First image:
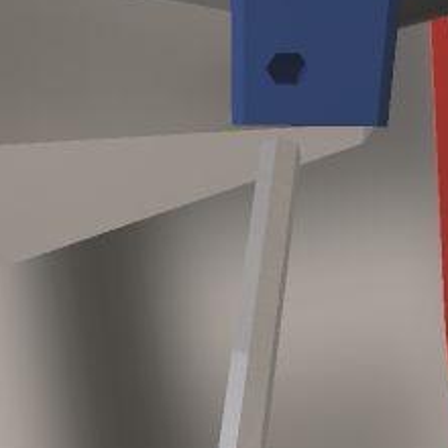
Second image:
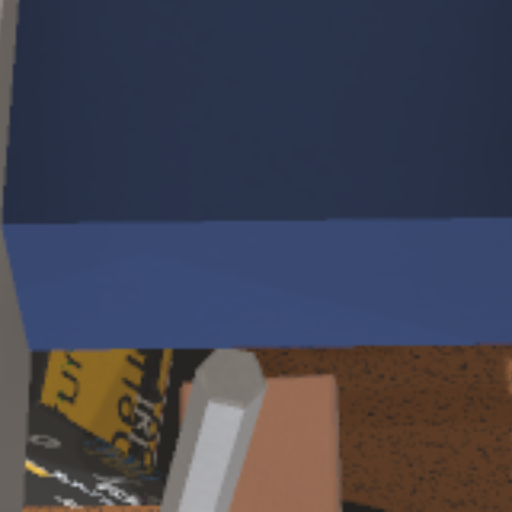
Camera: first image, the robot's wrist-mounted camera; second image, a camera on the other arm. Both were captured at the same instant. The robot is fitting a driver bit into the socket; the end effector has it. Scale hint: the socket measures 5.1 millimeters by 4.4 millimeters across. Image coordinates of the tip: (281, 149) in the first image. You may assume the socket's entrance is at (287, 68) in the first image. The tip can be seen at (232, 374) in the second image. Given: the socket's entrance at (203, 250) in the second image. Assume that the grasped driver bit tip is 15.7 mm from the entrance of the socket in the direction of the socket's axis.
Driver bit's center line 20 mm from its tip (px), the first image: (261, 303)
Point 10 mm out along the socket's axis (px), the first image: (286, 124)
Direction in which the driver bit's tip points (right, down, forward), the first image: [0.13, -0.86, 0.49]
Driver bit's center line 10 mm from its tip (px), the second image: (211, 450)
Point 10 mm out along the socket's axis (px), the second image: (209, 326)
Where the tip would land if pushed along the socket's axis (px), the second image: (226, 259)
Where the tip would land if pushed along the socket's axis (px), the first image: (282, 59)

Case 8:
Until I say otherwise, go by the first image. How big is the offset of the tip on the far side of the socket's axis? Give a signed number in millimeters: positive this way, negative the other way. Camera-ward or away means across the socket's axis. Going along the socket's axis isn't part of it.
-1

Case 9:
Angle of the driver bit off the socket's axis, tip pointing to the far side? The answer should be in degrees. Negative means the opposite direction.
-9

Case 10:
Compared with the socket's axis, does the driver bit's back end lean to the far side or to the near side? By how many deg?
9 degrees to the far side

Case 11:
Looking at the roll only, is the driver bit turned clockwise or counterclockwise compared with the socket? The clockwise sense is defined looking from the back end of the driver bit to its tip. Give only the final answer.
Clockwise

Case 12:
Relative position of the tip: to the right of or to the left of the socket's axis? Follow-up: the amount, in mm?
1 mm left

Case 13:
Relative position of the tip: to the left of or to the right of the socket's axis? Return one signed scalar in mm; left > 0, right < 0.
+1

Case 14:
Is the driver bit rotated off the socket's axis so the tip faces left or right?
Right

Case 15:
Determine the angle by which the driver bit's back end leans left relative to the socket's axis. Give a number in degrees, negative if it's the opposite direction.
+5
